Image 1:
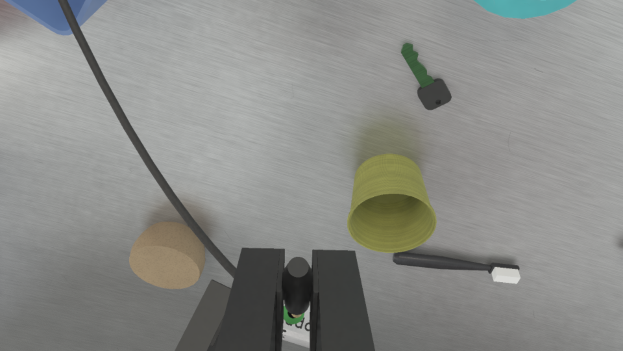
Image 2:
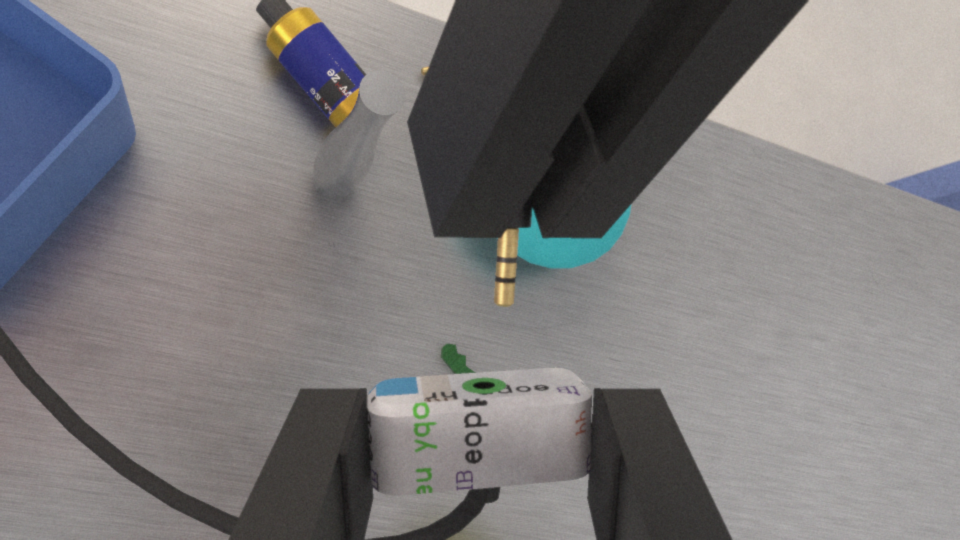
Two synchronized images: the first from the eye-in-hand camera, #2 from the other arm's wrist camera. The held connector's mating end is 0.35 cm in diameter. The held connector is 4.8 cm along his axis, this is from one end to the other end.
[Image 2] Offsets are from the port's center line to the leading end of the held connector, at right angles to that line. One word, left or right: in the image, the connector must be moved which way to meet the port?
left
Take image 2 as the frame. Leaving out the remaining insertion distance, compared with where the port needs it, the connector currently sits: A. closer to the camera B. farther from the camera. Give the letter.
A
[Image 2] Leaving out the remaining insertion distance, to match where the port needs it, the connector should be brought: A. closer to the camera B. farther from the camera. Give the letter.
B
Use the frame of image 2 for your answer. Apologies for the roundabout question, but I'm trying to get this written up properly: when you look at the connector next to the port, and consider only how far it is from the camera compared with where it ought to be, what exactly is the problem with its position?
It's too close to the camera
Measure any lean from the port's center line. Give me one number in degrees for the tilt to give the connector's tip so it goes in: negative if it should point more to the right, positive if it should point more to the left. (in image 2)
-4.6°
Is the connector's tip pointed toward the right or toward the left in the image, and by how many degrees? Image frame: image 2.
Toward the left, 4.6°
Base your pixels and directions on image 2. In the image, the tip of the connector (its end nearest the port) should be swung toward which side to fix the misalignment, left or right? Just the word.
right
